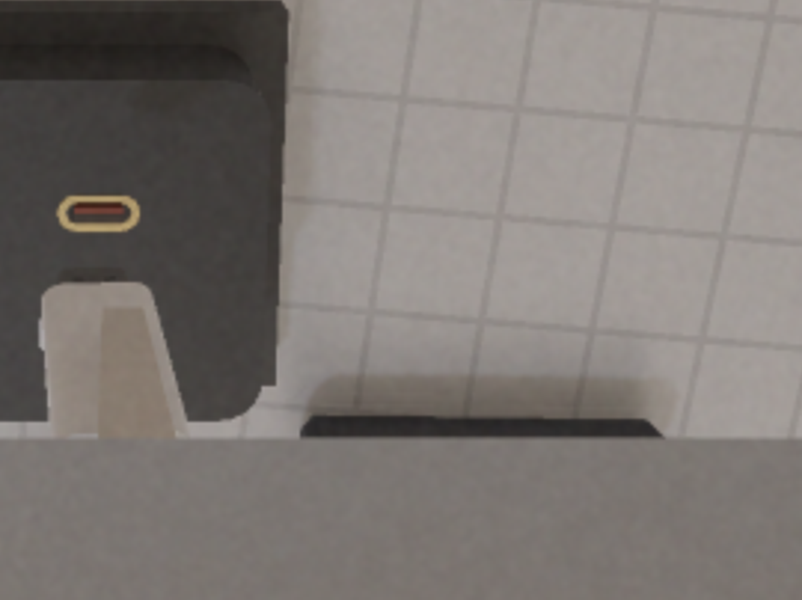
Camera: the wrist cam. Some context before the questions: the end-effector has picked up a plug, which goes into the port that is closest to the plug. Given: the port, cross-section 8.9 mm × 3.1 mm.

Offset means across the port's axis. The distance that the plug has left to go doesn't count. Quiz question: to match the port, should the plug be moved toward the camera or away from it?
Away from it
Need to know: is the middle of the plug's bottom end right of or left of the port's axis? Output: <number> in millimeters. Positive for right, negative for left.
-1
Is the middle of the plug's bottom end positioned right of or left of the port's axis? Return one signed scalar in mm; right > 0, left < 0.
-1
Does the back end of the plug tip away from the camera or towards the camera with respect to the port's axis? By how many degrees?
1 degree towards
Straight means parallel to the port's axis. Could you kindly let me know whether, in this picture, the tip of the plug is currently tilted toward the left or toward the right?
The tip is tilted toward the left.
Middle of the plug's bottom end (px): x=91, y=276
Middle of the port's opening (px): x=98, y=213
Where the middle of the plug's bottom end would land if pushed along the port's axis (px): x=89, y=205
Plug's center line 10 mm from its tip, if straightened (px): x=93, y=320
